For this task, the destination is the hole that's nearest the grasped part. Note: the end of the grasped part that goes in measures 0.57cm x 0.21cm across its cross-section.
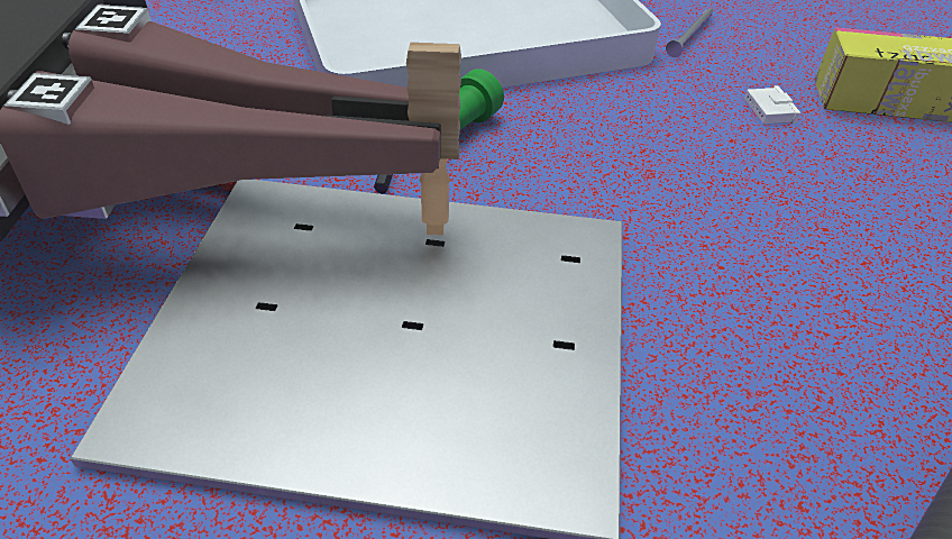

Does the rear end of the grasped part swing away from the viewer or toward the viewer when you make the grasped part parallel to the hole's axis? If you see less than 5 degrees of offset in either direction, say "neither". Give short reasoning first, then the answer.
If it were straight, the grasped part would be seen about 48° from end-on
It's seen about 55° from end-on
Its rear end leans 55 - 48 = 7° away from the viewer, so its tip points toward the viewer
So: Toward

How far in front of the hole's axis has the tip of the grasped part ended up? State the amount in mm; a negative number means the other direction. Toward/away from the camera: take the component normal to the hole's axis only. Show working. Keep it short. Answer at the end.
Tip at [435, 233], hole at [435, 242]
Gap along the axis ≈ 3.4 mm
Pushed straight in, it lands at [435, 240]
Its miss has a component of 2.5 px away from the viewer
Scale that way ≈ 1.97 px/mm
Offset = 2.5 / 1.97 = 1.3 mm
So: -1.3

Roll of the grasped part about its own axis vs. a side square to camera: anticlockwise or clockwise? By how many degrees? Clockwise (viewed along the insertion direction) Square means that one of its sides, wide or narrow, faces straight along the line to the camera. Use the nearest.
Clockwise, 5 degrees

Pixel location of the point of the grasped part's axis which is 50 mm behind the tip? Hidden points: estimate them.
[434, 95]

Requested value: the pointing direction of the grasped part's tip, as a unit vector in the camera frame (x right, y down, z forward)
[-0.02, 0.79, 0.61]

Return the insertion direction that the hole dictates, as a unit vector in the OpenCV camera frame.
[-0.03, 0.71, 0.70]
